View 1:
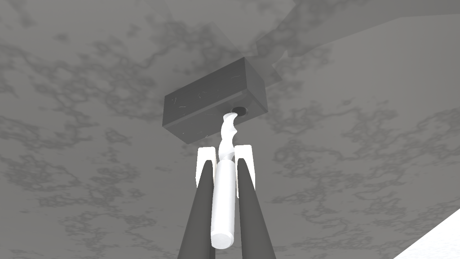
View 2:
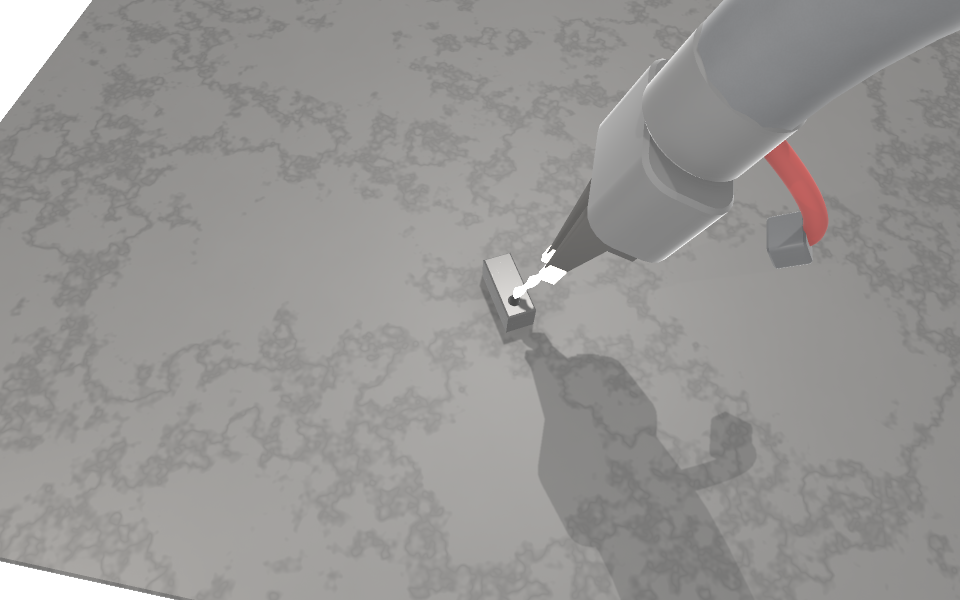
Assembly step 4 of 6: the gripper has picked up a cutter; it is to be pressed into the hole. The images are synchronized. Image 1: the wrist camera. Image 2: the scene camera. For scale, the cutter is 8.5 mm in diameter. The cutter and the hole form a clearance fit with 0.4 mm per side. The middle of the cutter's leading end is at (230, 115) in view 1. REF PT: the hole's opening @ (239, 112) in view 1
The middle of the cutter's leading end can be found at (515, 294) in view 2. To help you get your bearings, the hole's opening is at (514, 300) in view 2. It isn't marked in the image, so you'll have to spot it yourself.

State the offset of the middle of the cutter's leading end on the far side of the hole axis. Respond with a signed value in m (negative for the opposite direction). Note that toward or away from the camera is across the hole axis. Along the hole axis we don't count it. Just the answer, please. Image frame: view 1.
0.0003

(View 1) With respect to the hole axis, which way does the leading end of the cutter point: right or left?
Right

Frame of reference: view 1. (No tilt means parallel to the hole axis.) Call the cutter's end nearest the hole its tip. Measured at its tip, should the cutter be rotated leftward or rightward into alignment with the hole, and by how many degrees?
Leftward, 3°

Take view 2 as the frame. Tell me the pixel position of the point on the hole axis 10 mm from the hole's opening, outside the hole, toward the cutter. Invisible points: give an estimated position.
(515, 294)

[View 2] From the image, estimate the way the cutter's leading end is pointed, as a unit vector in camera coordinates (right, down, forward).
[-0.50, 0.40, 0.77]

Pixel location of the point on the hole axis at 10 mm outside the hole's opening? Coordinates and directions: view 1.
(240, 126)

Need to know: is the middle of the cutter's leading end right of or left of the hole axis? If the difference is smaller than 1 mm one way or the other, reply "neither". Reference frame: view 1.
Left

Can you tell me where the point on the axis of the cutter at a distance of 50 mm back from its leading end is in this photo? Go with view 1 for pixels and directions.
(226, 161)

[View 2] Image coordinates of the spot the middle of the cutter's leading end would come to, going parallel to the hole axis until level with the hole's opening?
(514, 295)

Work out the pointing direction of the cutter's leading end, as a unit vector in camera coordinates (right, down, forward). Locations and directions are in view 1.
[0.03, -0.45, 0.89]

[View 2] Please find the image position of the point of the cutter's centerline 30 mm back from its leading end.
(535, 278)

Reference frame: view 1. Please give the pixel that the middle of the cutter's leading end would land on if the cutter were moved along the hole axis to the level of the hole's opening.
(230, 113)

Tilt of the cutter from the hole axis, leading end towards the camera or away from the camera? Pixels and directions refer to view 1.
Away

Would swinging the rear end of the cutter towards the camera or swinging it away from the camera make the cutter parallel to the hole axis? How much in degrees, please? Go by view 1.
Away, 29°
